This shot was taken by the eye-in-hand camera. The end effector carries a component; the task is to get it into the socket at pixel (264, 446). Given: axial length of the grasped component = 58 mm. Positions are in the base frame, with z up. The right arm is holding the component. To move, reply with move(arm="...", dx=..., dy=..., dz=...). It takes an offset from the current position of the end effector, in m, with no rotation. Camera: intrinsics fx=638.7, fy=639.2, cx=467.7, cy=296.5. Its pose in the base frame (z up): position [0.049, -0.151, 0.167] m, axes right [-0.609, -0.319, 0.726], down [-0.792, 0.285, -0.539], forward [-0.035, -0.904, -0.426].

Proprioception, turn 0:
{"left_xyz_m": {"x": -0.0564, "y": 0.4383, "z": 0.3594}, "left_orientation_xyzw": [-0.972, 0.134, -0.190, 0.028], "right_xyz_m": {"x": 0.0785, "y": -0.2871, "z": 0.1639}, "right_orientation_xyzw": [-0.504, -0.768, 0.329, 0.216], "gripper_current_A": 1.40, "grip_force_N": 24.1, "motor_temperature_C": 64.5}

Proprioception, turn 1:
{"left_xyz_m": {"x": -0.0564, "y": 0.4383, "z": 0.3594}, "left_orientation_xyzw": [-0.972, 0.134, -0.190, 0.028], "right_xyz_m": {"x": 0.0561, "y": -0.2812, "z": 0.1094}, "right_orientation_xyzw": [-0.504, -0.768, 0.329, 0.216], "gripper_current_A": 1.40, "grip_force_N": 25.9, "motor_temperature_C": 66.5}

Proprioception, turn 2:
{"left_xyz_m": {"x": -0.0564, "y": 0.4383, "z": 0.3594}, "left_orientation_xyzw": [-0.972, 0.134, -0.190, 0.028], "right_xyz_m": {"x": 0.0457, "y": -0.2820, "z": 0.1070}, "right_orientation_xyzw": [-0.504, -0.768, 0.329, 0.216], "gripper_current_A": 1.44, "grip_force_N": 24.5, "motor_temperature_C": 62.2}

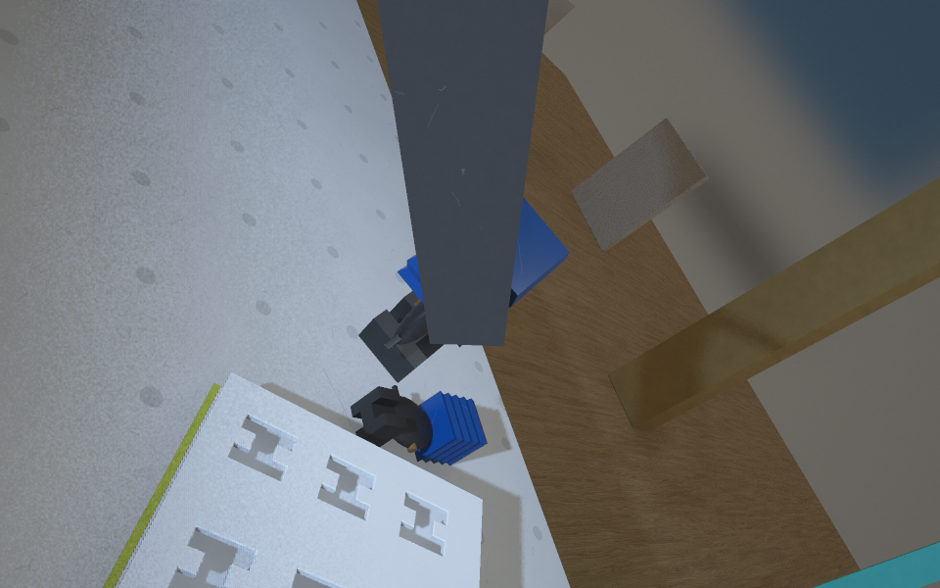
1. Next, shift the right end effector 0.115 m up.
move(arm="right", dx=0.0000, dy=0.0000, dz=0.1150)
